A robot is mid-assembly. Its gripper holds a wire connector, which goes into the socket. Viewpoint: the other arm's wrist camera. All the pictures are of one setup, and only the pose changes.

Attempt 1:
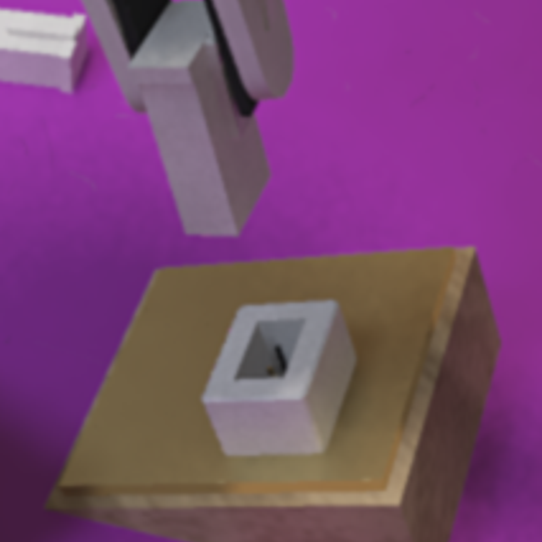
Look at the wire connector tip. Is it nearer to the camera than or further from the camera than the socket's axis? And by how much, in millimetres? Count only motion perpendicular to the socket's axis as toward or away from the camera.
11 mm nearer
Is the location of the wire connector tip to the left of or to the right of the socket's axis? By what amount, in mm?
1 mm right
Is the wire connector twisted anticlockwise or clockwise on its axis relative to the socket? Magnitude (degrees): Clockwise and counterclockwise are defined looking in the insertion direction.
5° clockwise
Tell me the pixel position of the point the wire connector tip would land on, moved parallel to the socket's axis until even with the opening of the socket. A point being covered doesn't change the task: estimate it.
(297, 390)
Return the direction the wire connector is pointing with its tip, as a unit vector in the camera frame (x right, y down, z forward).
[0.23, 0.66, 0.72]
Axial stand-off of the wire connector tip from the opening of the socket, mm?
29 mm

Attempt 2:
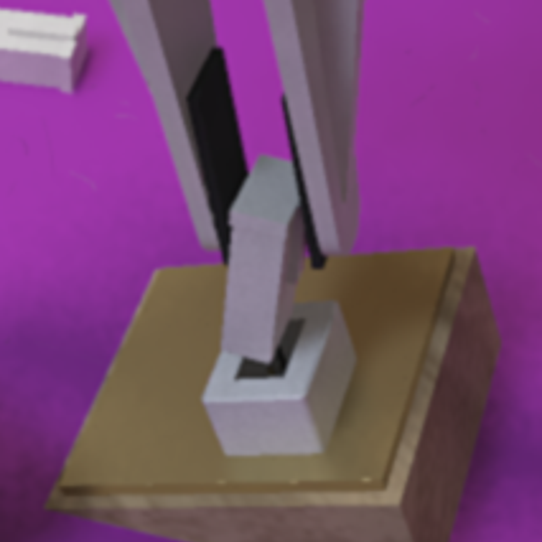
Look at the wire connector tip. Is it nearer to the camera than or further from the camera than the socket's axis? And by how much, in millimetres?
1 mm further
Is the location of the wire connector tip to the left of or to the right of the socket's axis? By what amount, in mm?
1 mm left
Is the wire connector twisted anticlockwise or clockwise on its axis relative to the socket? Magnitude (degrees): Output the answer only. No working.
1° clockwise
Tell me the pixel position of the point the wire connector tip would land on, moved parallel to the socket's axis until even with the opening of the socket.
(262, 346)
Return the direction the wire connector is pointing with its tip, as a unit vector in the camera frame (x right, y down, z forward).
[-0.08, 0.67, 0.74]
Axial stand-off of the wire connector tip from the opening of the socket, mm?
2 mm

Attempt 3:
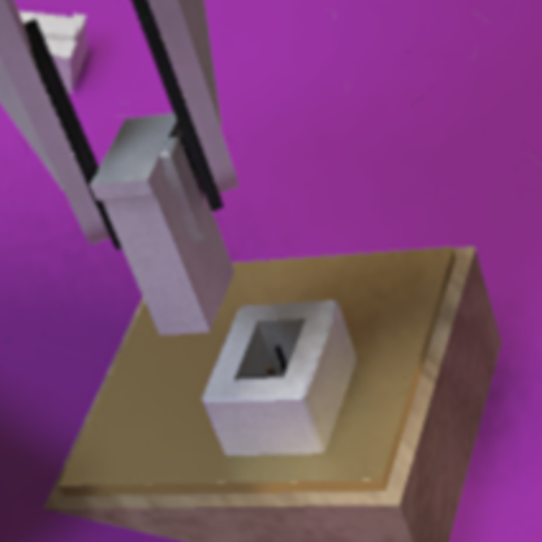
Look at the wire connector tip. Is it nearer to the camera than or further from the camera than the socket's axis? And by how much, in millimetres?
9 mm nearer
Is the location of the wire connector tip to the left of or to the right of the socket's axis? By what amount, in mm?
7 mm left
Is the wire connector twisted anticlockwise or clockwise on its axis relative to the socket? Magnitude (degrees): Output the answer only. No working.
0°
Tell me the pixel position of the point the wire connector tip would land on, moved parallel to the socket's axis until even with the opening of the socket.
(239, 407)
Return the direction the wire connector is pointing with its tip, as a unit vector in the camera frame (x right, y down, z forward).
[0.29, 0.66, 0.69]
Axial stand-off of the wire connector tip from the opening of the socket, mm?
17 mm

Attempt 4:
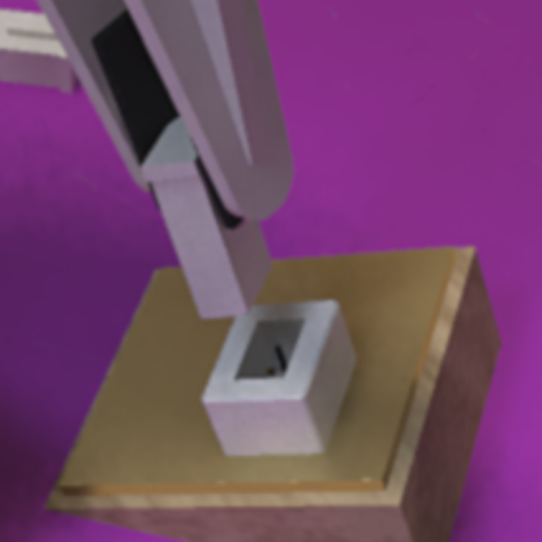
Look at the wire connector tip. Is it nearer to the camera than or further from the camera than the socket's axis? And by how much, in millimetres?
3 mm further
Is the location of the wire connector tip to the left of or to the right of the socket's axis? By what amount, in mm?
1 mm left
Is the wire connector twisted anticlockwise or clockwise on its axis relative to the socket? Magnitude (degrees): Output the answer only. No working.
0°
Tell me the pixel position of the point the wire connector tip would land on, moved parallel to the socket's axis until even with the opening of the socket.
(256, 342)
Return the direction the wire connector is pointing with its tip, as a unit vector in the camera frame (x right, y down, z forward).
[0.29, 0.73, 0.61]
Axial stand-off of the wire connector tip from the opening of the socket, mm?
8 mm

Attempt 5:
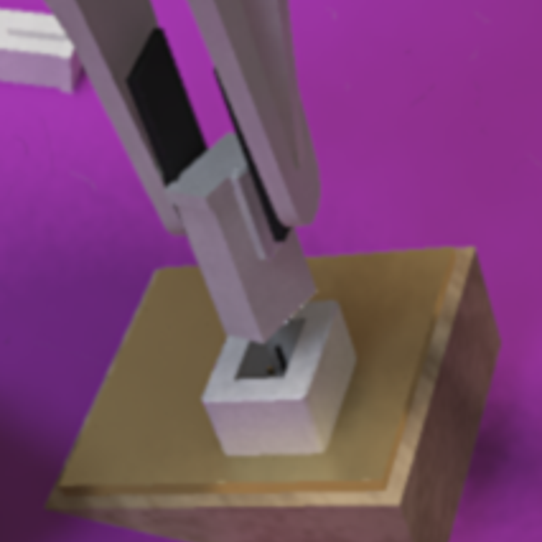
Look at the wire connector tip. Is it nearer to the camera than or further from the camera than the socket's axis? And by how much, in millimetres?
1 mm nearer
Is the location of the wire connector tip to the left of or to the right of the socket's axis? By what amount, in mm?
2 mm right
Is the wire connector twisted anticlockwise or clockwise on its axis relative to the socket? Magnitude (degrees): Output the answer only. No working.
23° clockwise
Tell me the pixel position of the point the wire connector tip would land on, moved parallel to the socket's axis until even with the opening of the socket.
(284, 348)
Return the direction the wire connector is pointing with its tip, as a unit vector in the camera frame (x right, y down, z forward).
[0.31, 0.70, 0.64]
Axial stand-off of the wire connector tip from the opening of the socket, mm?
6 mm

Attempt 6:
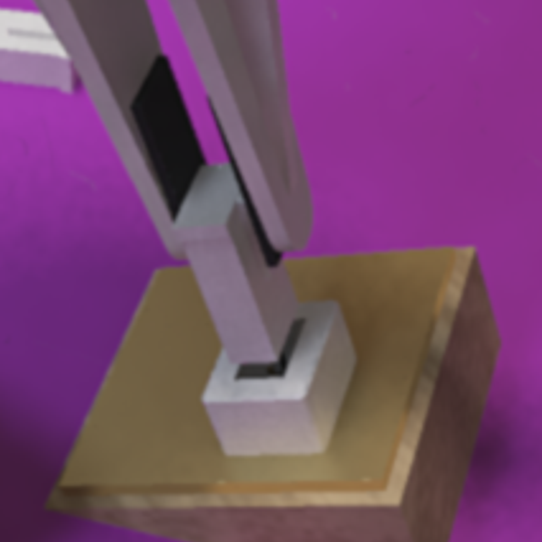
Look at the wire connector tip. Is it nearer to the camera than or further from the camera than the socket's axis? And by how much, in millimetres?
0 mm
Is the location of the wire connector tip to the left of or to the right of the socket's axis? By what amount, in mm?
0 mm
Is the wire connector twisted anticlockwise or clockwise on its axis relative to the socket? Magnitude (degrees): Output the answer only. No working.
0°
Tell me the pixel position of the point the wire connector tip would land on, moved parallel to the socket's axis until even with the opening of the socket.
(270, 348)
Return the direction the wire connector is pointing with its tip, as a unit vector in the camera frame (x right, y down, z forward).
[0.29, 0.66, 0.69]
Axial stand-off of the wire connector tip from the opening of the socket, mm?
2 mm

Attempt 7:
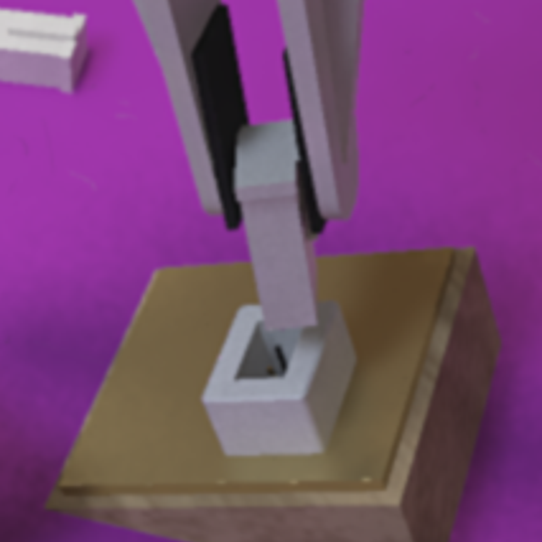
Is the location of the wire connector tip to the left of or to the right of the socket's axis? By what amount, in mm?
5 mm right
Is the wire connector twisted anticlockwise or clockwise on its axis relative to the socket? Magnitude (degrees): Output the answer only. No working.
14° anticlockwise
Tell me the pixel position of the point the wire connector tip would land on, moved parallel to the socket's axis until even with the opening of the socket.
(305, 339)
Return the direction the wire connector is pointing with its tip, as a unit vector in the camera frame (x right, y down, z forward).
[0.16, 0.66, 0.73]
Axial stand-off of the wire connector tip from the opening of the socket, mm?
7 mm

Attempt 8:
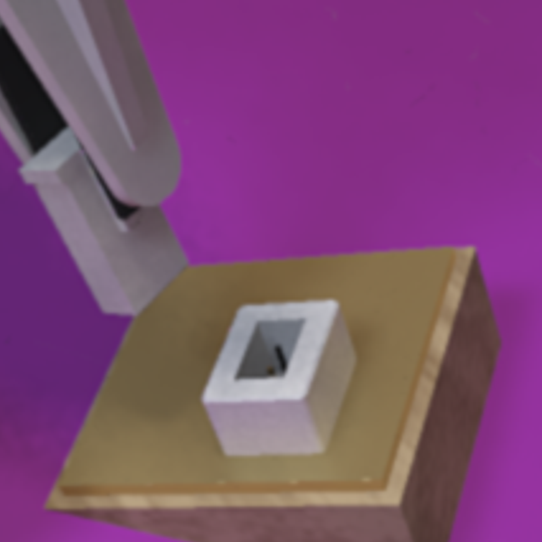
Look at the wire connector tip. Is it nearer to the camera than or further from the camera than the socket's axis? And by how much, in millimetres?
9 mm further
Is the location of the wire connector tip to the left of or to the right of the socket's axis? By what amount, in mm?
12 mm left
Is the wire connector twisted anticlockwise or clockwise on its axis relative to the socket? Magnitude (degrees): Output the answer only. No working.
21° clockwise
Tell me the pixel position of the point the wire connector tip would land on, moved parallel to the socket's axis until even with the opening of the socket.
(172, 348)
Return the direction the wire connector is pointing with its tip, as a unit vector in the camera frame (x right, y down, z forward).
[0.39, 0.71, 0.58]
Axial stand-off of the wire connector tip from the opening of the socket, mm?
10 mm
